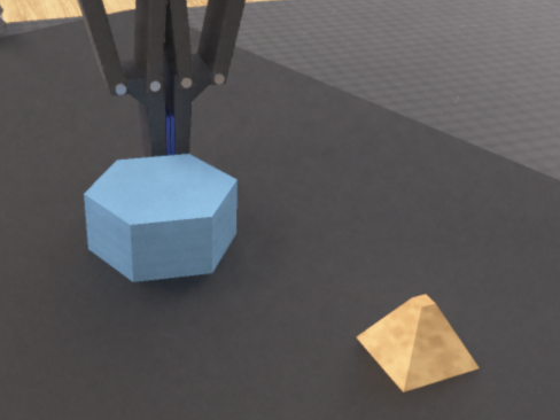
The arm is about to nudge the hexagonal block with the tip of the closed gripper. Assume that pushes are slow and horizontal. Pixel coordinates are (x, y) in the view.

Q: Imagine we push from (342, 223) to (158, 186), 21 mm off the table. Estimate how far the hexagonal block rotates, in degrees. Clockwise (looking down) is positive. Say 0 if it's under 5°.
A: -41
